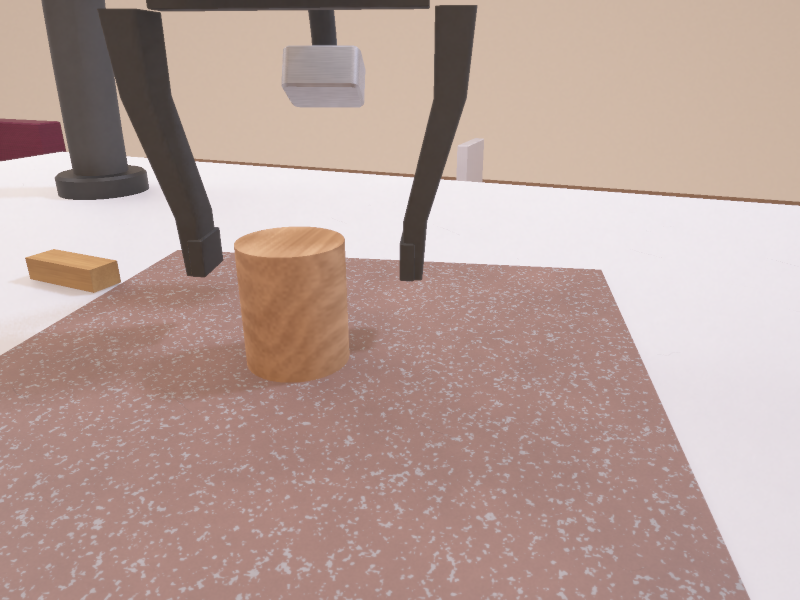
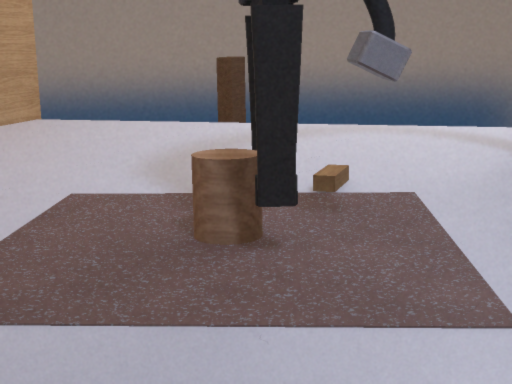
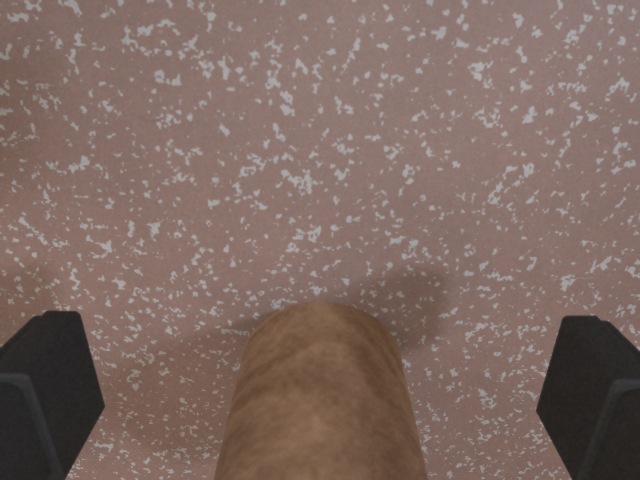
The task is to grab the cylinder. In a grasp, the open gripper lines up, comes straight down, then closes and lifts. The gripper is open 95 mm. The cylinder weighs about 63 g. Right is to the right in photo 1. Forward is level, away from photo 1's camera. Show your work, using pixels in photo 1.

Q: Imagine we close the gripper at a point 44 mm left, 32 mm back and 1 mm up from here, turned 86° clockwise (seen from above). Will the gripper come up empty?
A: Open fingertips: (228, 258) and (164, 336)
Their height above the table: 34 mm
Way in: clear.
Between the pads: nothing. They close 6 mm to the side of it.
Answer: Yes.
